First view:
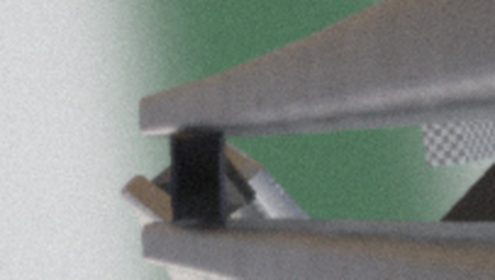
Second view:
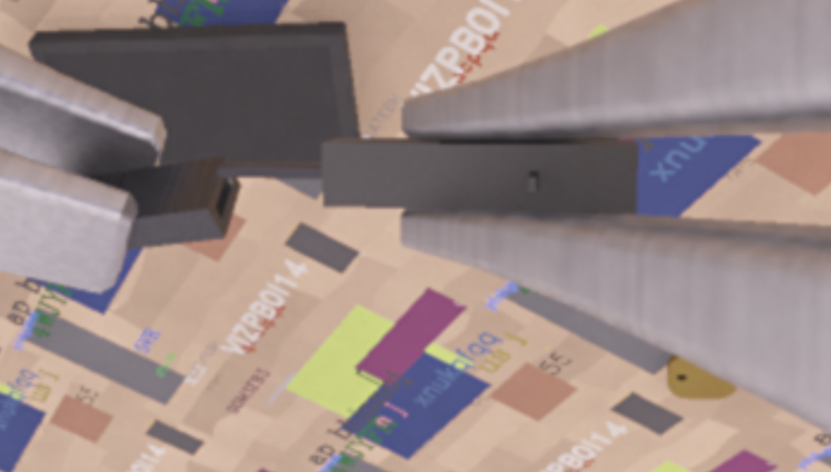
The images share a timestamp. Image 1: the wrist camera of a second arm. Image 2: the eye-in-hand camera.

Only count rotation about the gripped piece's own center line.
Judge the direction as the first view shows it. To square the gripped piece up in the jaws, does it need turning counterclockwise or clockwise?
counterclockwise
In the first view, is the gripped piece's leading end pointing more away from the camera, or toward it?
toward
